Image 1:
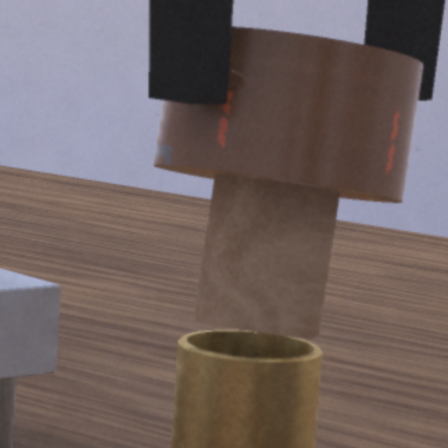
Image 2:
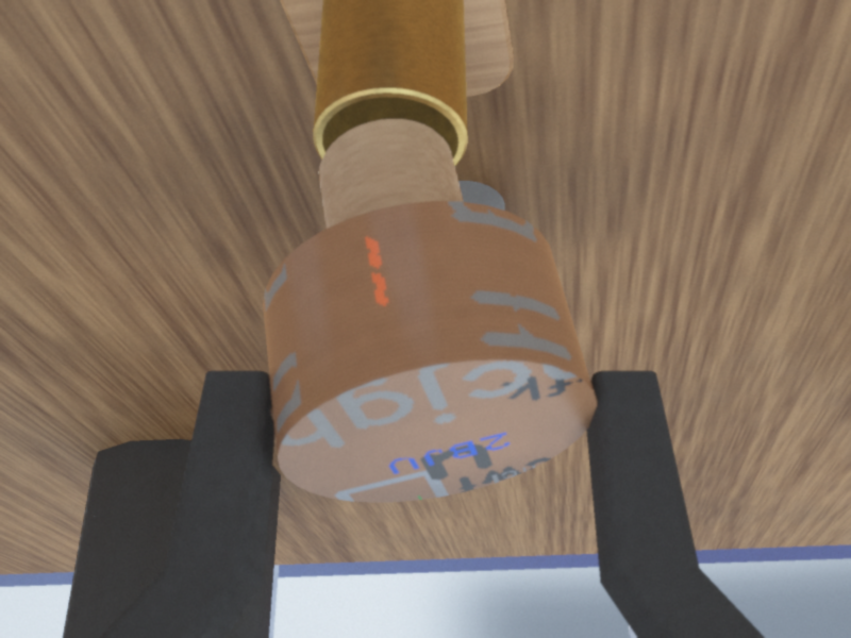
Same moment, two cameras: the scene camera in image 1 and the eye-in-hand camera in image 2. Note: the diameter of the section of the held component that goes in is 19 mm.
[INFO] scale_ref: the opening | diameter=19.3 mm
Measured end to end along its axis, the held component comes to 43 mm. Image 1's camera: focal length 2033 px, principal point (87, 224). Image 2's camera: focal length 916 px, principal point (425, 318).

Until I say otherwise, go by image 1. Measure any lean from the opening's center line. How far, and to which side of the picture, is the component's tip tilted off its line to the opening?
4° to the left
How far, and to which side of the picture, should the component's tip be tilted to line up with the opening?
4° to the right
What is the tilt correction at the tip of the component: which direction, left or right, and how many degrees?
Right, 4°
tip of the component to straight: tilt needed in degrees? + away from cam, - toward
+9°
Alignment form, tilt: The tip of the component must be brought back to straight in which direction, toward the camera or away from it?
The tip must be brought back 9° away from the camera.
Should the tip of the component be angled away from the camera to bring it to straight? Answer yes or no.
yes
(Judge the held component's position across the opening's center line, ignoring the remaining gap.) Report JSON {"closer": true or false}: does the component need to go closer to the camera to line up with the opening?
{"closer": false}
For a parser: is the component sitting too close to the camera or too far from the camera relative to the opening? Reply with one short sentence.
It is too close to the camera.
